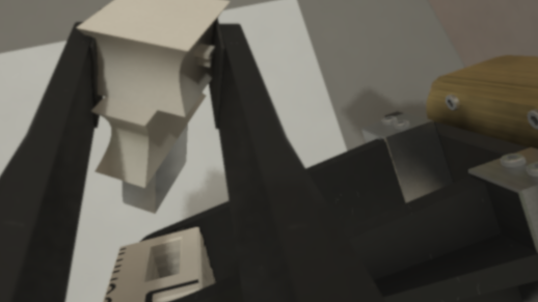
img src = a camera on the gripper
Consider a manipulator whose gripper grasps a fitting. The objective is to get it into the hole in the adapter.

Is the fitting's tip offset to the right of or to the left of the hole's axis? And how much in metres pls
0.004 m right

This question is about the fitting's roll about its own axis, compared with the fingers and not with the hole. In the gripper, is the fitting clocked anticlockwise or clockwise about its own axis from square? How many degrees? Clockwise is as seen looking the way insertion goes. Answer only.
24° clockwise

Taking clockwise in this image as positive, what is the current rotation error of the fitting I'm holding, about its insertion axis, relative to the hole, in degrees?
+24°

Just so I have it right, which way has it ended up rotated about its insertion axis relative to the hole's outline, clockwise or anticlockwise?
Clockwise

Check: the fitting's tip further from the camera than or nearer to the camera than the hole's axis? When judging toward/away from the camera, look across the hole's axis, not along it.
nearer

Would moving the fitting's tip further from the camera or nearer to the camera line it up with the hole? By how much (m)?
0.003 m further

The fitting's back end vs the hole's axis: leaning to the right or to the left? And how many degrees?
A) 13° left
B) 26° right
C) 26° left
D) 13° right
D

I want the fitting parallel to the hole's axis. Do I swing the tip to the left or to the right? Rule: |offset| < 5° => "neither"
right

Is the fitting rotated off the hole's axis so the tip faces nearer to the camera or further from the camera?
further
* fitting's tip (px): (156, 183)
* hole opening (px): (163, 257)
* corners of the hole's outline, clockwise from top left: (150, 245), (180, 237), (178, 272), (143, 281)
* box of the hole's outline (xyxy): [143, 237, 180, 281]
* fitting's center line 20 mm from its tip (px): (156, 121)
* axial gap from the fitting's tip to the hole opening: 0.021 m
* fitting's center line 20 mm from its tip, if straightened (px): (135, 111)
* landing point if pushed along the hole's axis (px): (177, 258)
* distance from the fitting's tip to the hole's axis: 0.005 m
